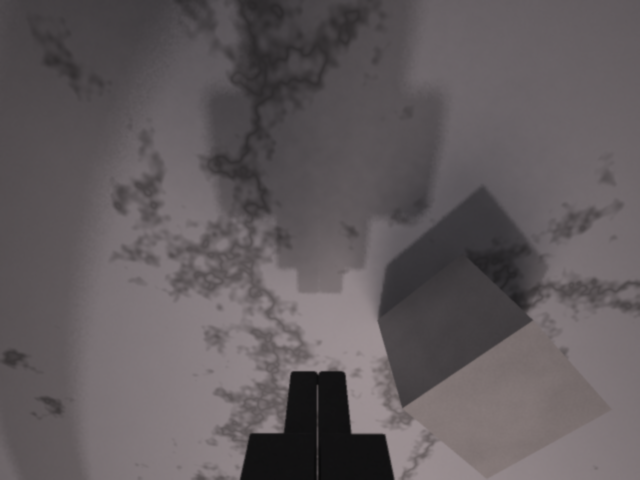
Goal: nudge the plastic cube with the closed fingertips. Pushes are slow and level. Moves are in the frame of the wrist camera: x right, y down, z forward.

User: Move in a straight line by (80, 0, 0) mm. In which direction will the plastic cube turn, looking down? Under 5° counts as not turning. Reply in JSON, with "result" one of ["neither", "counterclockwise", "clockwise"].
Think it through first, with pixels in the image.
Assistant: The push goes from (317, 384) to (489, 384).
In the image, it goes mostly right.
The center of mass is at (473, 356). Projected to the push's height, it's at (490, 383).
The push's line passes through the center of mass.
Pushing right, through the center of mass, slides it with almost no turn.
Answer: {"result": "neither"}

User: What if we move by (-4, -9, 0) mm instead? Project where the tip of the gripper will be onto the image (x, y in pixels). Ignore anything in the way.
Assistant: (309, 366)
